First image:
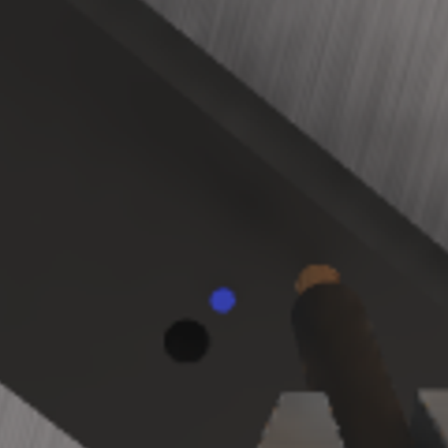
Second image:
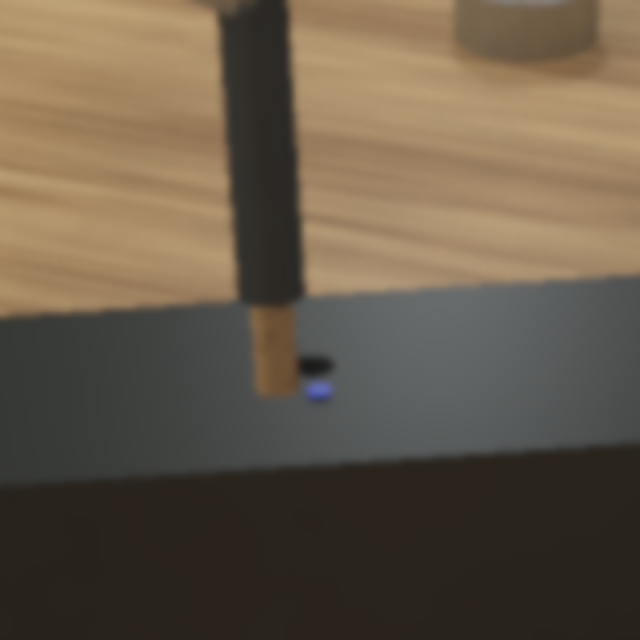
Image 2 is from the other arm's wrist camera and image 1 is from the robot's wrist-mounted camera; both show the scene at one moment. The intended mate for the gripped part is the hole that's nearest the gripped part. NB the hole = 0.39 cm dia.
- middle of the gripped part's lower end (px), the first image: [318, 283]
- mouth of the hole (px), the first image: [186, 341]
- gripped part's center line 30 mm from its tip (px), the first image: [356, 410]
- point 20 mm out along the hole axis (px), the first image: [192, 410]
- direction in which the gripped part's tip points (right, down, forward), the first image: [0.00, -0.30, 0.95]
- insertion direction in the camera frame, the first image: [0.00, -0.24, 0.97]
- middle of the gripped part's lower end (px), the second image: [277, 388]
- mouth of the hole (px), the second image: [312, 365]
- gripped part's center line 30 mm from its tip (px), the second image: [256, 57]
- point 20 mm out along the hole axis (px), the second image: [310, 163]
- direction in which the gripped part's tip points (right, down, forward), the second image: [0.09, 0.92, 0.39]
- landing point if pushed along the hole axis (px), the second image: [278, 437]
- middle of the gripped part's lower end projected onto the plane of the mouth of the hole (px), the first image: [313, 270]
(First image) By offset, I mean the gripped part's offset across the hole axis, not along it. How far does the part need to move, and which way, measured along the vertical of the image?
6.3 mm toward the bottom
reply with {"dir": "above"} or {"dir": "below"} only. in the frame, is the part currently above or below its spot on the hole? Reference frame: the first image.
{"dir": "above"}
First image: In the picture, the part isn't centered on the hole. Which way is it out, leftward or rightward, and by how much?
Rightward, 10.9 mm
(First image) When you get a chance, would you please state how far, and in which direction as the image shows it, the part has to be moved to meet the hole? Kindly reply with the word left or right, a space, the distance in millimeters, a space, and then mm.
left 10.9 mm
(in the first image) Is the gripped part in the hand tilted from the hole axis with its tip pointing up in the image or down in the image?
up
